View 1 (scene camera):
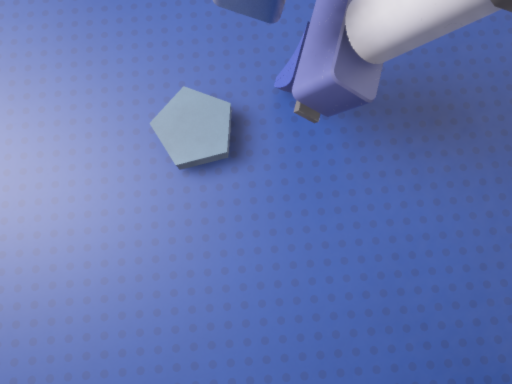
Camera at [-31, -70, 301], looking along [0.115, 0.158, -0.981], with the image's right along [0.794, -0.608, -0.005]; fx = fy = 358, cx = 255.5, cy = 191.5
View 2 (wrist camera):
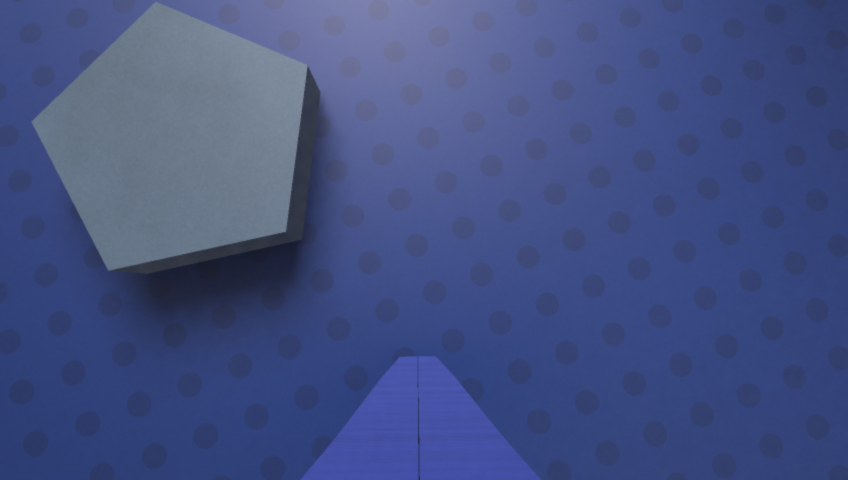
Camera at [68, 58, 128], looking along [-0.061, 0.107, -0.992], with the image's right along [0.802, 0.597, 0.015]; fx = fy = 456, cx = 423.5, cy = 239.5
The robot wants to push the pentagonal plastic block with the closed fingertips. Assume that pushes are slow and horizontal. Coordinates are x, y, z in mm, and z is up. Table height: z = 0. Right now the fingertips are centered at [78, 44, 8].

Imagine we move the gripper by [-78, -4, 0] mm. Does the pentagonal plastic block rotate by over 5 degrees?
Yes.
